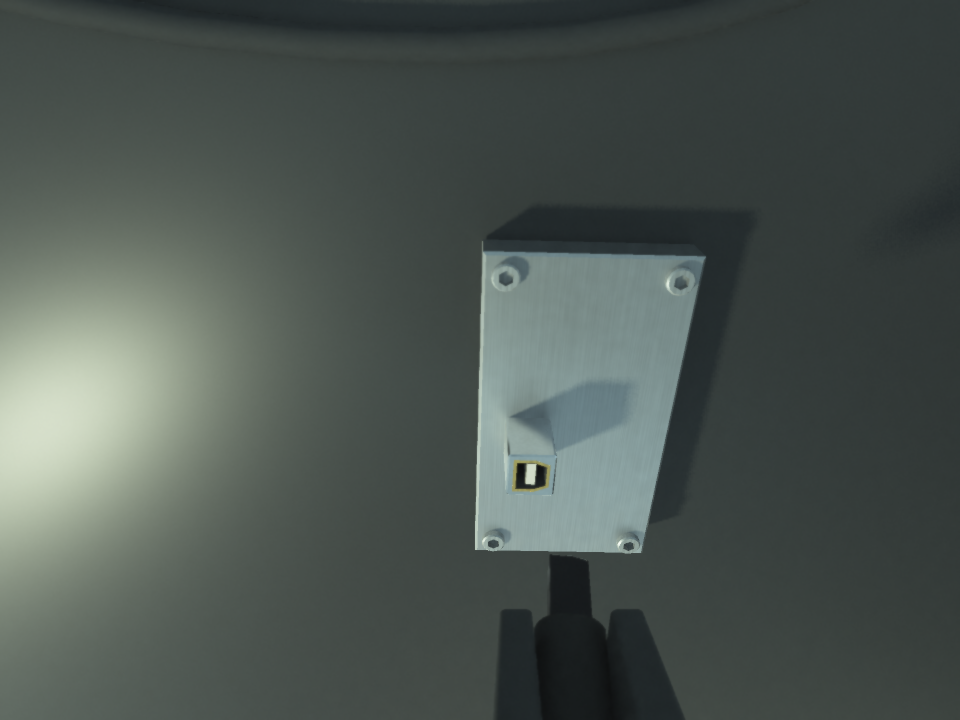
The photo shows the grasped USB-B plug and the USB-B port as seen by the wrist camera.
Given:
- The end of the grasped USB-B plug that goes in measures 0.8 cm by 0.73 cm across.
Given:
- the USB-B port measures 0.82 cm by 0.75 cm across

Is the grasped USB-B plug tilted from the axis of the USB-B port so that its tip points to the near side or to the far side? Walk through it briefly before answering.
If it were straight, the grasped USB-B plug would be seen about 48° from end-on
It's seen about 58° from end-on
Its tail end leans 58 - 48 = 10° to the far side, so its tip points to the near side
So: near side
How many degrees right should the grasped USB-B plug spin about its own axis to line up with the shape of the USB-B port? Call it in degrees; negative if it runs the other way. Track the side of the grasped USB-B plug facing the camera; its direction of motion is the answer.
1
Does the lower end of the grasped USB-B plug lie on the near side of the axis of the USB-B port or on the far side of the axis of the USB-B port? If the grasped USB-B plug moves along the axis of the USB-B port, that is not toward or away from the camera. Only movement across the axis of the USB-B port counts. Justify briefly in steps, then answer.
Tip at (567,566), USB-B port at (531,476)
Gap along the axis ≈ 34.2 mm
Pushed straight in, it lands at (548,455)
Its miss has a component of 18.4 px to the near side
Scale that way ≈ 3.23 px/mm
Offset = 18.4 / 3.23 = 5.7 mm
So: near side
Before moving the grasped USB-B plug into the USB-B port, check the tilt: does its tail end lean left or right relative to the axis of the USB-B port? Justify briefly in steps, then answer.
Tip at (567,566)
20 mm back along its center line: (571,676)
If it were straight, that would be at (583,665)
The difference has a component of 13.7 px left
At about 6.21 px/mm, that's 13.7 / 6.21 = 2.2 mm
Its tail end leans asin(2.2 / 20) = 6° that way, so its tip points right
So: left
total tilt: 11°
